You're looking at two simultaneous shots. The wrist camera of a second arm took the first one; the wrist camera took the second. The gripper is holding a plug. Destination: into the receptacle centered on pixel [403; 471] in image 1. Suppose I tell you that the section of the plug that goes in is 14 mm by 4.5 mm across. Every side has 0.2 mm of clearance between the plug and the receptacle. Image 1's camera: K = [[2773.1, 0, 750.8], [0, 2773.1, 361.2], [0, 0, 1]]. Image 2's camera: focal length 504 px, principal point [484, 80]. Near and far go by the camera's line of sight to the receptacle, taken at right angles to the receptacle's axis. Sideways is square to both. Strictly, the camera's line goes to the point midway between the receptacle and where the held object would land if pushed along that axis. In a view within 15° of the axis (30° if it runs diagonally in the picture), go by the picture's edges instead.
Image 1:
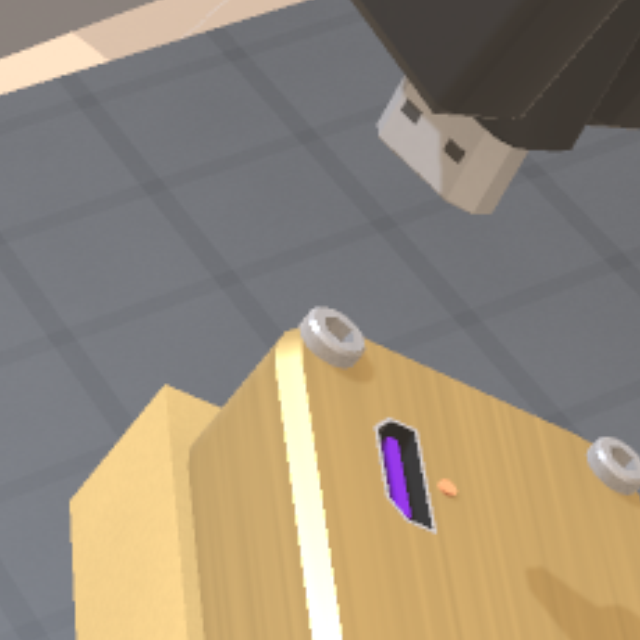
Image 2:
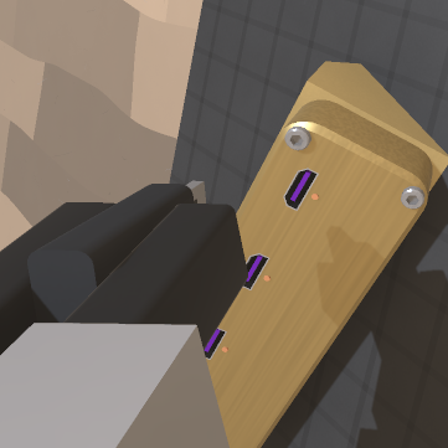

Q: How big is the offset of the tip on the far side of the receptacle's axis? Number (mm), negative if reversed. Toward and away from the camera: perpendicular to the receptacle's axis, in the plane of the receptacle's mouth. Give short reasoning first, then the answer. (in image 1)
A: Image 1: tip at [426, 170], receptacle at [403, 471]
Image 2: tip at [197, 209], receptacle at [299, 188]
Let g be the gap along the axis, d the offset away from image 1's camera, and s the offset to the right in image 1
s ≈ -16.9 mm
In image 1 it looks 22.0 mm out along the axis: 0.86 g + 0.51 d + 0.02 s = 22.0
In image 2 it looks 14.3 mm out along the axis: 0.61 g - 0.69 d + 0.38 s = 14.3
Solving: g = 28.7 mm, d = -4.6 mm
Final answer: -4.6
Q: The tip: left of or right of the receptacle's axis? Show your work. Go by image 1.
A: Tip at [426, 170], receptacle at [403, 471]
Gap along the axis ≈ 28.6 mm
Pushed straight in, it lands at [253, 377]
Its miss has a component of 174.7 px left
Scale that way ≈ 10.36 px/mm
Offset = 174.7 / 10.36 = 16.9 mm
Final answer: Left
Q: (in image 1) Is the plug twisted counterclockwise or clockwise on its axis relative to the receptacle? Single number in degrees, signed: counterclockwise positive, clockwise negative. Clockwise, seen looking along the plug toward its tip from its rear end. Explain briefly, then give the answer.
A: Across its tip, its midline runs from [379, 125] to [474, 215]
Matched to the receptacle, that would run from [411, 134] to [442, 208]
So it's rolled about 31° counterclockwise
Final answer: 31
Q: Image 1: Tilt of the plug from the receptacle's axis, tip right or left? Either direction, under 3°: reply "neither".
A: Right
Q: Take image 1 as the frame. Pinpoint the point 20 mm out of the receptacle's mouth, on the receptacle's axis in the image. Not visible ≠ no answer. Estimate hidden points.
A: [524, 334]
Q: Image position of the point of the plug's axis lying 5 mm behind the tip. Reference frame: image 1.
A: [452, 125]
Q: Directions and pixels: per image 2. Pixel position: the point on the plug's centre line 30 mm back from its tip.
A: [98, 284]
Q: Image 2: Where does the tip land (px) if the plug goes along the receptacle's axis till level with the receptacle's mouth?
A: [251, 149]
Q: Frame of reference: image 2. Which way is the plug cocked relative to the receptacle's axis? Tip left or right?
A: Right
